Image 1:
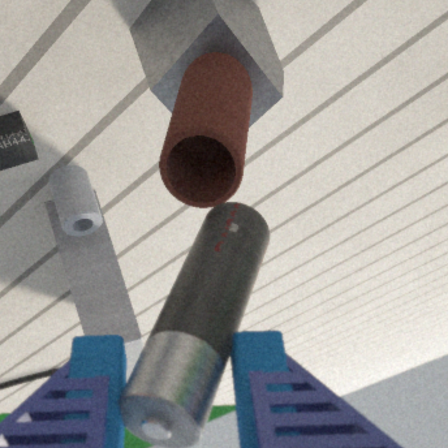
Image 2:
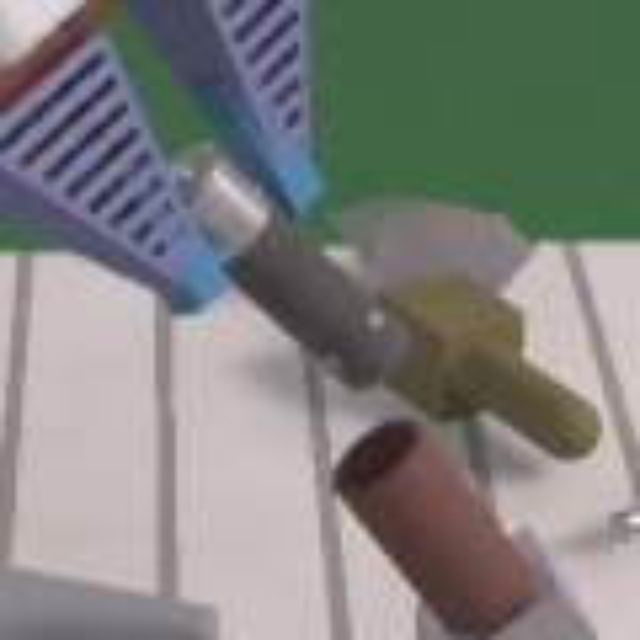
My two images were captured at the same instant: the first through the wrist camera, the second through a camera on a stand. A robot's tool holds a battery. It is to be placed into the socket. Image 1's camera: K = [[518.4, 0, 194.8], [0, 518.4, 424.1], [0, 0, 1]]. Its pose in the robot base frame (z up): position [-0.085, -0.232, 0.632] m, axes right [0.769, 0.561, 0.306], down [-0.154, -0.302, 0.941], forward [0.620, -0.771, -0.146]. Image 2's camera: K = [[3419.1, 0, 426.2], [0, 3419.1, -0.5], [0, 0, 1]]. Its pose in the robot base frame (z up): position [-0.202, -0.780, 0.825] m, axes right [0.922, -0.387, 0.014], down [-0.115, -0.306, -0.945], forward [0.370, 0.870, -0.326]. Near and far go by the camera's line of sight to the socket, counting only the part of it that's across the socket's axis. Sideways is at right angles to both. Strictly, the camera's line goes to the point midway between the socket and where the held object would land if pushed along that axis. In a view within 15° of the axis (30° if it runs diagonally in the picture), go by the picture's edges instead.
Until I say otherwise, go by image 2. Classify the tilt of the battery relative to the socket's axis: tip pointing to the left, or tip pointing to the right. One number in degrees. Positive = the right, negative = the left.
8
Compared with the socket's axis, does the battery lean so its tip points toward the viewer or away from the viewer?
away
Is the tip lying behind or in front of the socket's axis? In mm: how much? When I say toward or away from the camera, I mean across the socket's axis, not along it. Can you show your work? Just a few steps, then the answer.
Image 2: tip at (375, 357), socket at (375, 455)
Image 1: tip at (236, 232), socket at (200, 171)
Let g be the gap along the axis, d the offset away from image 2's camera, and s the offset to the right in image 2
s ≈ 10.0 mm
In image 2 it looks 12.7 mm out along the axis: 0.88 g + 0.47 d = 12.7
In image 1 it looks 9.6 mm out along the axis: 0.51 g - 0.76 d + 0.4 s = 9.6
Solving: g = 13.5 mm, d = 1.7 mm
So: behind, 1.7 mm
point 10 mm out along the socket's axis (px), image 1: (195, 198)
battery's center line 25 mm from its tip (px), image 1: (202, 315)
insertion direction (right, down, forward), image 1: [0.12, -0.83, 0.55]
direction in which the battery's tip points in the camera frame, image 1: [0.29, -0.80, 0.53]
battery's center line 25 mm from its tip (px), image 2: (280, 269)
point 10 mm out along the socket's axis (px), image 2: (342, 413)
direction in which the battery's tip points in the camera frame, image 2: [0.61, 0.62, 0.49]
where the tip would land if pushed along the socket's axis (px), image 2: (419, 414)
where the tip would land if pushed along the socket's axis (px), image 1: (240, 194)
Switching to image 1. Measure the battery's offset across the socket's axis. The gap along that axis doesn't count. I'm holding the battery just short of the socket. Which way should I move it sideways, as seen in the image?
Left.
